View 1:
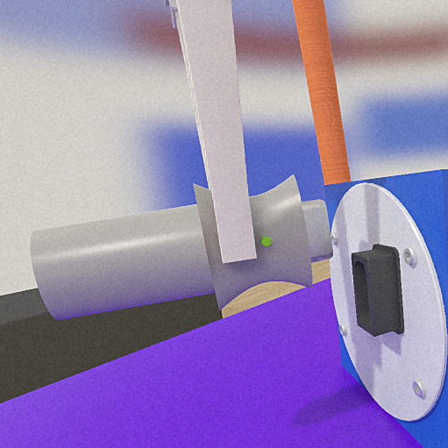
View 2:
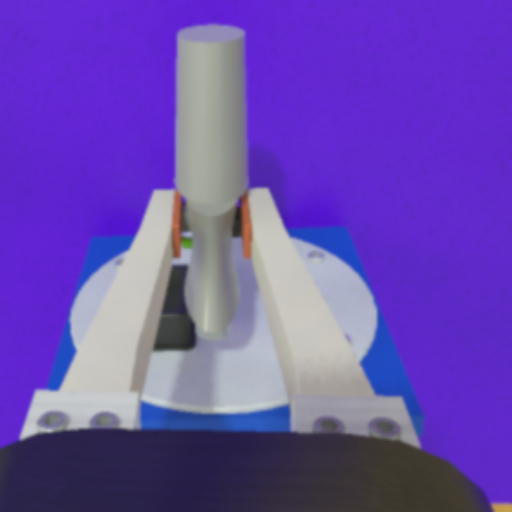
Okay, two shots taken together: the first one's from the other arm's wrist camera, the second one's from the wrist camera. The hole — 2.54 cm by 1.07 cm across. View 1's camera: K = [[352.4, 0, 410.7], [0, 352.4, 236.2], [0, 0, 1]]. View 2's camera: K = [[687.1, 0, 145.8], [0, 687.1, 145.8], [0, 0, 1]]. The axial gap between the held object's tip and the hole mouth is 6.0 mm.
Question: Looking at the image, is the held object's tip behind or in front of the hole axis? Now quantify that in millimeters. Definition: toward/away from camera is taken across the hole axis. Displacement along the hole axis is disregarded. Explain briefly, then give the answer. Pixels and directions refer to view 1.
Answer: View 1: tip at [326, 228], hole at [361, 293]
View 2: tip at [212, 316], hole at [164, 288]
Let g be the gap along the axis, d the offset away from view 1's camera, and s the offset downward in view 1
s ≈ -27.8 mm
In view 1 it looks 8.4 mm out along the axis: 0.92 g + 0.38 d + 0.04 s = 8.4
In view 2 it looks 13.1 mm across the axis (right is positive): 1.0 d - 0.1 s = 13.1
Solving: g = 6.1 mm, d = 10.3 mm
So: 10.3 mm behind
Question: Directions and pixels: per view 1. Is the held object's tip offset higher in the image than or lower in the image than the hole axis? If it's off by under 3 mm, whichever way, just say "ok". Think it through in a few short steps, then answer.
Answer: Tip at [326, 228], hole at [361, 293]
Gap along the axis ≈ 6.0 mm
Pushed straight in, it lands at [340, 227]
Its miss has a component of 69.4 px toward the top of the picture
Scale that way ≈ 2.5 px/mm
Offset = 69.4 / 2.5 = 27.8 mm
So: higher
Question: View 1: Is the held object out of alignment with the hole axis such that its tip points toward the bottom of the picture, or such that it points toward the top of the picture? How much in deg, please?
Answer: 2° up
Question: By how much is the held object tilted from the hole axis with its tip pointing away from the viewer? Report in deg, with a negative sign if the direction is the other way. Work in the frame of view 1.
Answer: -3
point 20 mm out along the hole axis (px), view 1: [310, 305]
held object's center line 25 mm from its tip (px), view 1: [260, 239]
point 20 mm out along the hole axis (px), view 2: [159, 235]
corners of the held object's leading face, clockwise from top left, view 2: [197, 295], [226, 296], [228, 340], [196, 339]
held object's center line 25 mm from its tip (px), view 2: [211, 239]
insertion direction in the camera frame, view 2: [0.09, 0.93, 0.36]
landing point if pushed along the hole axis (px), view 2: [213, 333]
